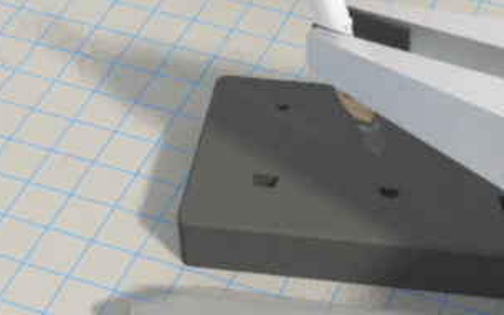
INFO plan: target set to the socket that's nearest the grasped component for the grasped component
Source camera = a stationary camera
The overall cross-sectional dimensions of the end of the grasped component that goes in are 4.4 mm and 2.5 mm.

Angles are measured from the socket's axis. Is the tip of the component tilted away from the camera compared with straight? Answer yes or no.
yes
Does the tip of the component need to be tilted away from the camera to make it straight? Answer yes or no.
no
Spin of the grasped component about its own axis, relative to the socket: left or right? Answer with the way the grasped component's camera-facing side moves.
left
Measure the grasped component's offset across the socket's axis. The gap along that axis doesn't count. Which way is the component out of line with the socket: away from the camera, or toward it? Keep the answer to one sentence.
It is out of line away from the camera.
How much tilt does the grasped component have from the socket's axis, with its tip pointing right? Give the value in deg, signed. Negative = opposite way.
11
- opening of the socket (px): [389, 192]
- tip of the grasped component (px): [376, 148]
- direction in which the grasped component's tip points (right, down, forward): [0.22, 0.59, 0.78]
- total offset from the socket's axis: 4 mm
